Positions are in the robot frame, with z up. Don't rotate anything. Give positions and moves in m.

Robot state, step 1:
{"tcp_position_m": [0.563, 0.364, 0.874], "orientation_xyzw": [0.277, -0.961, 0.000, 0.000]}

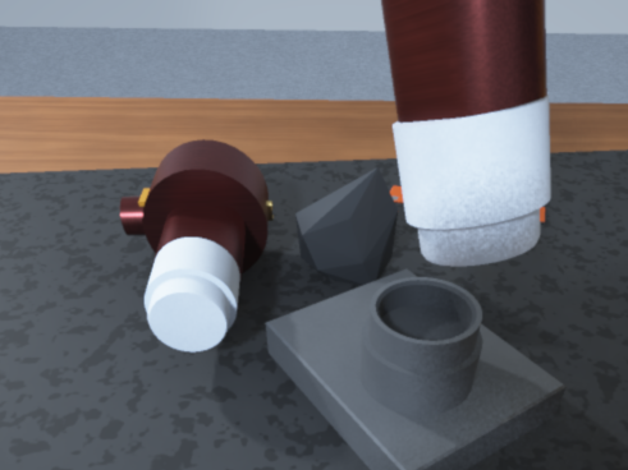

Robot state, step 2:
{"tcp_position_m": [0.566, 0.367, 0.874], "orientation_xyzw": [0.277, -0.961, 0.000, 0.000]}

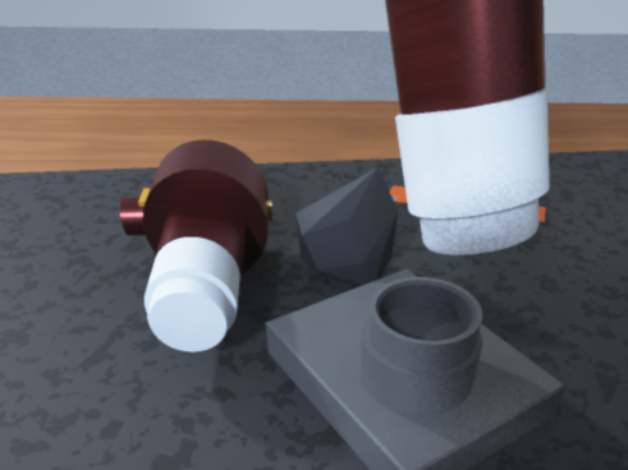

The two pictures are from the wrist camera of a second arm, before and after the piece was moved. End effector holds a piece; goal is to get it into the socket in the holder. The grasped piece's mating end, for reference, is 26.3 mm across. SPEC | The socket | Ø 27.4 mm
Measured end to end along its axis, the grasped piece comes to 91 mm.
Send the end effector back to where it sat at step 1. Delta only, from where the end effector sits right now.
[-0.003, -0.003, 0.000]
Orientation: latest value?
[0.277, -0.961, 0.000, 0.000]
